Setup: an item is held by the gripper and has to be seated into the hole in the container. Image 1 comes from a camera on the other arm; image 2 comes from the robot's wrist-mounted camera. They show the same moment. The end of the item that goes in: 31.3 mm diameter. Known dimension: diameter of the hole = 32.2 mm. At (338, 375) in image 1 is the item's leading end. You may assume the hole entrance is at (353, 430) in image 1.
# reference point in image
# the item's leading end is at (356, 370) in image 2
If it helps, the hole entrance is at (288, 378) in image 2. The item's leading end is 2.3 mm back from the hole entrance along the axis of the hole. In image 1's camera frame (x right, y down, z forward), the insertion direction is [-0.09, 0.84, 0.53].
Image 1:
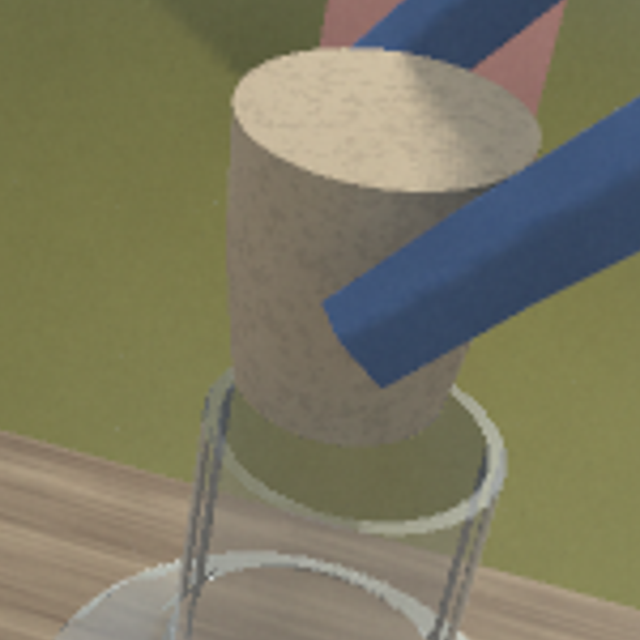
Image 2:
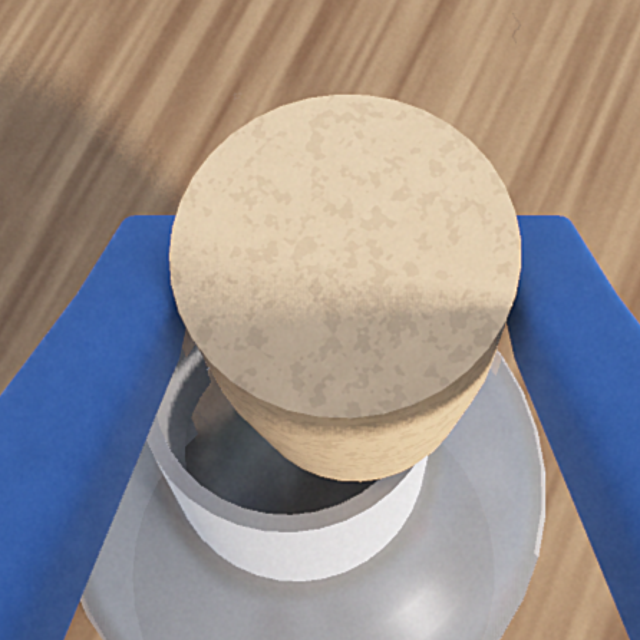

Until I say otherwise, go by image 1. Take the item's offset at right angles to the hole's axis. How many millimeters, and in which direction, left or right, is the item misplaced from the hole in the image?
3.1 mm, left
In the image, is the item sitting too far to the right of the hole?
No
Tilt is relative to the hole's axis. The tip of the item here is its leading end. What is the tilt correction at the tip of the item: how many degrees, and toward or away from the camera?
2.7° toward the camera
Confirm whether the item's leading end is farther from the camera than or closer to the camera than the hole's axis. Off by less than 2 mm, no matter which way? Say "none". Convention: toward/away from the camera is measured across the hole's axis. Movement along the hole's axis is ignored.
Farther
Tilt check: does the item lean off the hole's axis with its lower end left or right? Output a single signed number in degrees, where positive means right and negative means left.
+1.3
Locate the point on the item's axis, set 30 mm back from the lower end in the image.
(376, 163)
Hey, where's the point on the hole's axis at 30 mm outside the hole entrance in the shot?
(402, 211)
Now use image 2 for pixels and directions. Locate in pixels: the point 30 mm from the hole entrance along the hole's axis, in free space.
(277, 293)
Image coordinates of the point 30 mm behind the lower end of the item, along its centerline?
(346, 272)
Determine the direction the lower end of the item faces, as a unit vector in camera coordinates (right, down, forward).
[0.04, 0.44, 0.90]
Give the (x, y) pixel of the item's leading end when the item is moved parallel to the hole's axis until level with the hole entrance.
(355, 375)
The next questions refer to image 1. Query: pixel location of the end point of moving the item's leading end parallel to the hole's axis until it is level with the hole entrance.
(335, 390)
